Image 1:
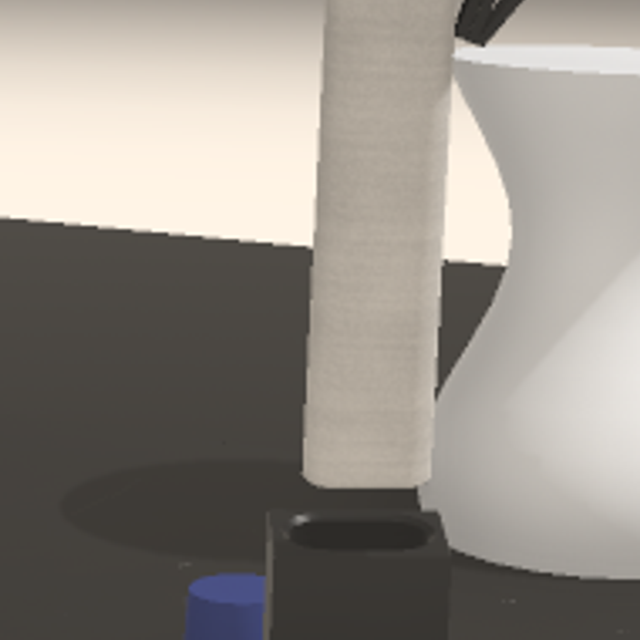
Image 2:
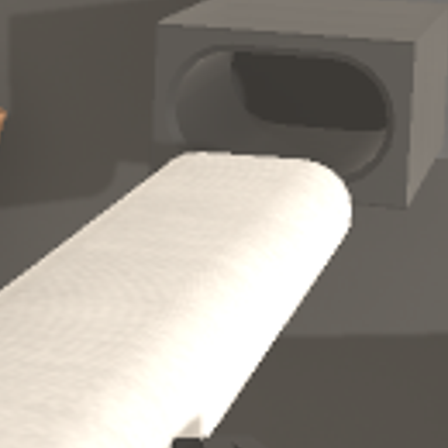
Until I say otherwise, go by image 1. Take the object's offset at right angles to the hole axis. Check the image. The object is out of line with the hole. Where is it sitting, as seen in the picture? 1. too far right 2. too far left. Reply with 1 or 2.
1

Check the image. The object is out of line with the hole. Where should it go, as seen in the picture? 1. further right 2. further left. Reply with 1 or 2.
2

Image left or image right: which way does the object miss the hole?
Image right

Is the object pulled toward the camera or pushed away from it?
pulled

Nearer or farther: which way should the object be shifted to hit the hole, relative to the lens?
Farther
